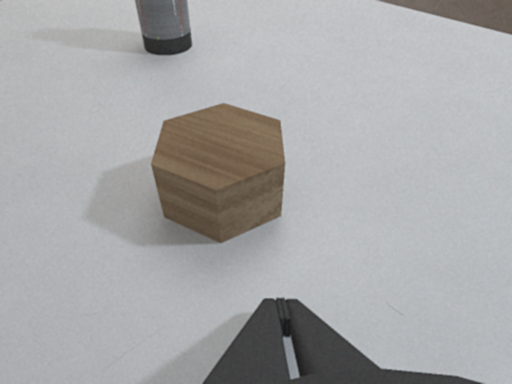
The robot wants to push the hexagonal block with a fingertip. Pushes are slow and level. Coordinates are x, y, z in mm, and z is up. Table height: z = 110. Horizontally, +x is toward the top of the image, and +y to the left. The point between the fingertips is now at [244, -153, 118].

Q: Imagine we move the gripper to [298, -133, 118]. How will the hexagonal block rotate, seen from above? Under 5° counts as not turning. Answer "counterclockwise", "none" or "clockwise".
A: none

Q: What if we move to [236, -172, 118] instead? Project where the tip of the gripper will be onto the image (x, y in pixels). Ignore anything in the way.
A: [328, 323]
